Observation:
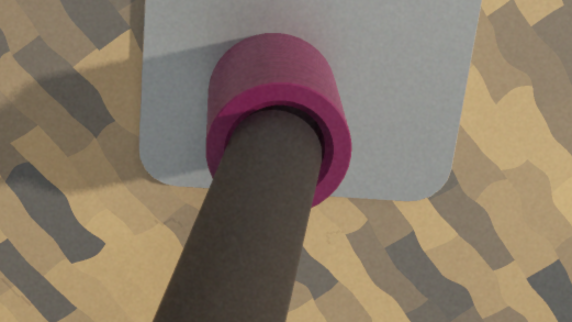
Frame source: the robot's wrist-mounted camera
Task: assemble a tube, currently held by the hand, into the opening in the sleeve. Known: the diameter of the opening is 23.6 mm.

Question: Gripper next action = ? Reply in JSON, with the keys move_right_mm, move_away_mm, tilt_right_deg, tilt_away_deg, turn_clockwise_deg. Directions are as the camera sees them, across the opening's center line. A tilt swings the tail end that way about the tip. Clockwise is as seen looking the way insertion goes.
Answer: {"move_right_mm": 1.0, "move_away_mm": 0.6, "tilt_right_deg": 10, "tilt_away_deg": 0, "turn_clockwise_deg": 0}
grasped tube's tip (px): (274, 153)
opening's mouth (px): (278, 151)
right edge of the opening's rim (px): (325, 146)
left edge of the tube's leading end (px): (229, 155)
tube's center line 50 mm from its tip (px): (242, 255)
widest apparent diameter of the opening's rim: 94 px
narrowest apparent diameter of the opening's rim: 85 px
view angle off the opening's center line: 24 degrees
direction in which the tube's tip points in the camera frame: [0.18, -0.43, 0.89]
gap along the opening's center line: 2.2 mm
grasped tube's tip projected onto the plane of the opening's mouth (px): (274, 149)
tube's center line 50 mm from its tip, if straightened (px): (285, 253)
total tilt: 10 degrees
